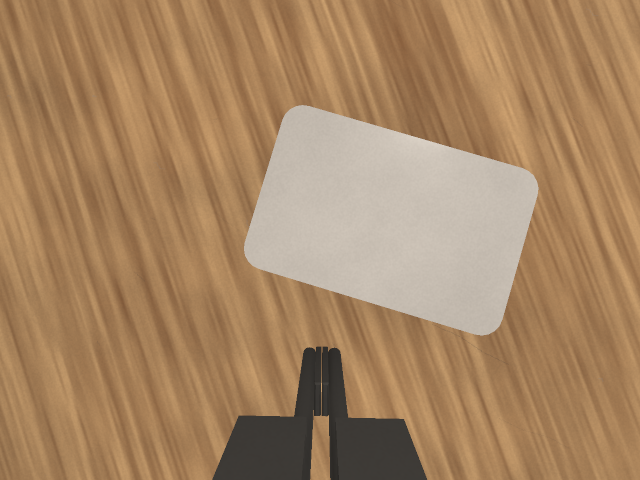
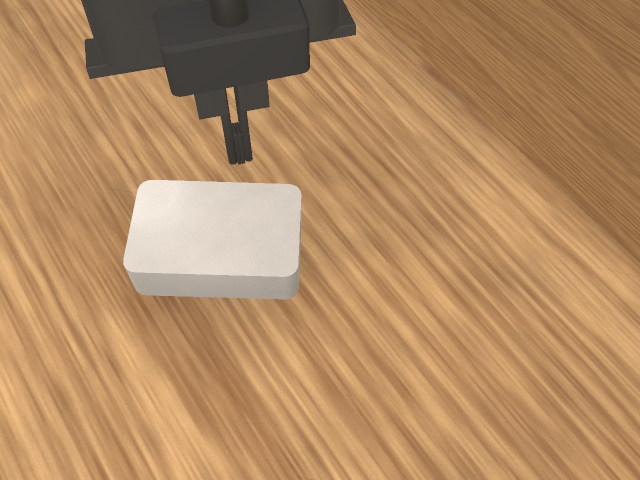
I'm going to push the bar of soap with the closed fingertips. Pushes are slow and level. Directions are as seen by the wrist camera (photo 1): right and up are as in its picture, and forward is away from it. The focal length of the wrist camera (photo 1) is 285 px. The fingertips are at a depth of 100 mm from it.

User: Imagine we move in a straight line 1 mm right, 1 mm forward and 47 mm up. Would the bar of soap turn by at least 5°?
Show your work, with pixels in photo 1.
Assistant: The push goes from (321, 359) to (324, 224).
In photo 1, it goes mostly up.
The center of mass is at (382, 222).
The push's line passes left of the center of mass.
Pushing up, left of the center of mass, turns it clockwise.
Answer: Yes.
